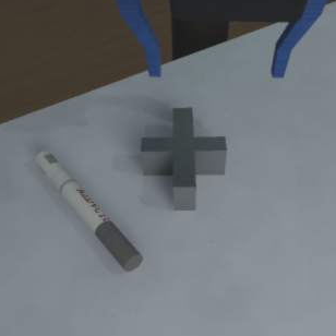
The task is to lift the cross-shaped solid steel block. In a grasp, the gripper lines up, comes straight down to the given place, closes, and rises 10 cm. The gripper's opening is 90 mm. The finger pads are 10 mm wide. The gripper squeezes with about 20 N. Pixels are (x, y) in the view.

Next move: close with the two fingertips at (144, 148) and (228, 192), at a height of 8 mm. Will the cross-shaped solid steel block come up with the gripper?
Yes.
